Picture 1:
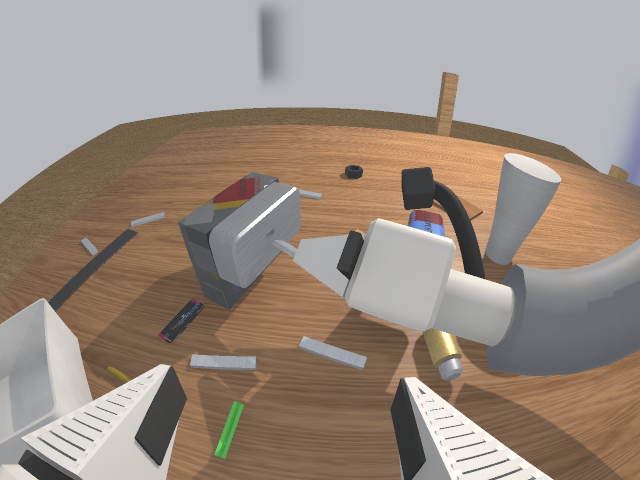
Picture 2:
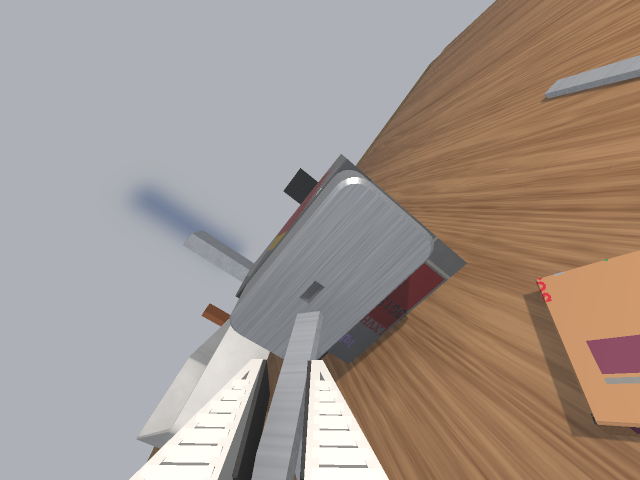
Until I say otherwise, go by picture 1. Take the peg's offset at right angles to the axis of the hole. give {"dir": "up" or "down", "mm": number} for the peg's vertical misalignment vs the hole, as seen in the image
{"dir": "down", "mm": 4.4}

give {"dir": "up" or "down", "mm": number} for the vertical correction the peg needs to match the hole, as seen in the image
{"dir": "up", "mm": 4.4}

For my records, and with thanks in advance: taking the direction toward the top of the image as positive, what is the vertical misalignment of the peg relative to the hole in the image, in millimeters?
-4.4 mm

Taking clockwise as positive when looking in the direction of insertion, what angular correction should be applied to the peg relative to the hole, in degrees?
-31°

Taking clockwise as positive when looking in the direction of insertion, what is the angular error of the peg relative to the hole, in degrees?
31°

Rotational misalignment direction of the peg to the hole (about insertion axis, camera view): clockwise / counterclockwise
clockwise

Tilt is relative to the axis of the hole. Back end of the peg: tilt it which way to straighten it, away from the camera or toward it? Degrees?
Away from the camera, 11°

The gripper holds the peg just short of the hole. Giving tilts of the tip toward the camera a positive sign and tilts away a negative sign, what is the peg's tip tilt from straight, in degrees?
-11°

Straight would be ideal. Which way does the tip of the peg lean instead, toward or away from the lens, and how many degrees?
Away from the lens, 11°

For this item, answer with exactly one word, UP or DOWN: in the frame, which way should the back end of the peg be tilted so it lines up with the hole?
UP

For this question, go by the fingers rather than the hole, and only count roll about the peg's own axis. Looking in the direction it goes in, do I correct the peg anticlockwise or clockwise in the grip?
clockwise

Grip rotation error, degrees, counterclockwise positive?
+22°

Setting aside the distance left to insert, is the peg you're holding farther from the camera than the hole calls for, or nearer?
Nearer

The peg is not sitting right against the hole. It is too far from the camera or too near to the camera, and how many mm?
Too near to the camera, by 1.0 mm.

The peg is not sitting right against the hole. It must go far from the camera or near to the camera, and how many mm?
Far from the camera, by 1.0 mm.
